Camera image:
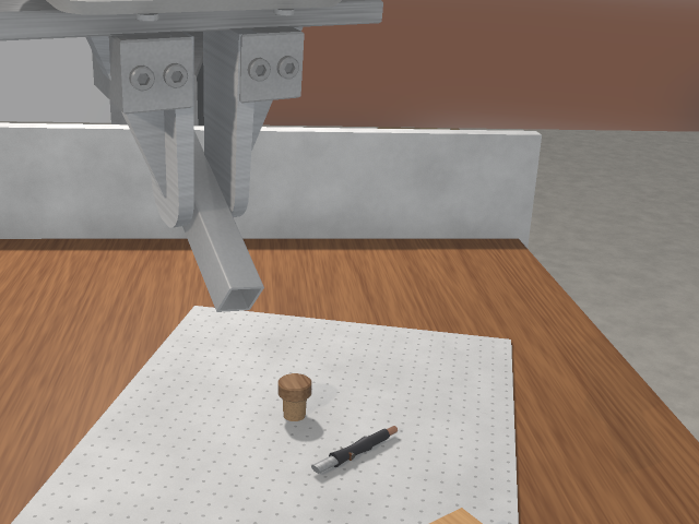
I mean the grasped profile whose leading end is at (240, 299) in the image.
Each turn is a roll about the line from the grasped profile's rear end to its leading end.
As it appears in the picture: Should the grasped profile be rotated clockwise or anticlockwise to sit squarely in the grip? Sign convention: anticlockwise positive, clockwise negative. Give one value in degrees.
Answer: +12
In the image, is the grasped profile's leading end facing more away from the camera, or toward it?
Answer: Toward
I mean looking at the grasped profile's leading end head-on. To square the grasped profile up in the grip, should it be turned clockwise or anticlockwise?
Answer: Anticlockwise
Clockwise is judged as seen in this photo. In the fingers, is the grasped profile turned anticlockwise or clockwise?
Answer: Clockwise
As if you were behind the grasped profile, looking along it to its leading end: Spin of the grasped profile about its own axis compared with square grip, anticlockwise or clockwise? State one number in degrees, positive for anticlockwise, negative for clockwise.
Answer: +12
